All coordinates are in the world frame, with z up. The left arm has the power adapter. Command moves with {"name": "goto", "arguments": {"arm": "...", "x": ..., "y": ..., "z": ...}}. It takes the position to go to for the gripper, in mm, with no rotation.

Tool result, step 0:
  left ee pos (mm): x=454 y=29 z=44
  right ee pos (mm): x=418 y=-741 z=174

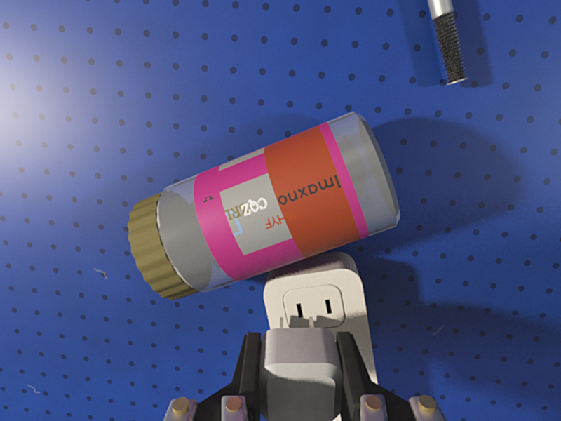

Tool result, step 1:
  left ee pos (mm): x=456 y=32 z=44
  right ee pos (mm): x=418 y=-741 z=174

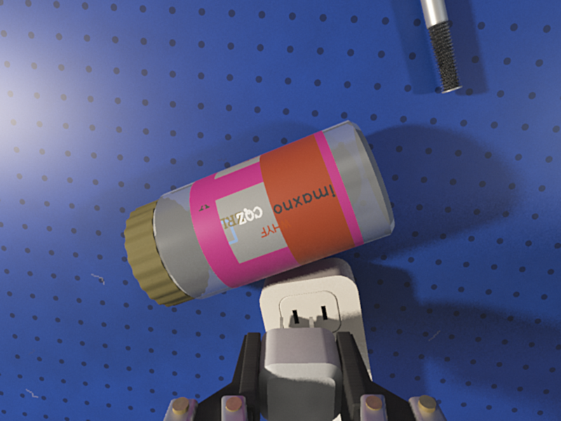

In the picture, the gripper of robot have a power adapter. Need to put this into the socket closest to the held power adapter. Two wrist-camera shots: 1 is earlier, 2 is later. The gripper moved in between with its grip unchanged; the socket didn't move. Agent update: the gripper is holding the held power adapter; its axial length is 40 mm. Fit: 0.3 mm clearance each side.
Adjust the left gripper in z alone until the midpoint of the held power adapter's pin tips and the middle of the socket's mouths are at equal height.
{"name": "goto", "arguments": {"arm": "left", "x": 456, "y": 32, "z": 42}}
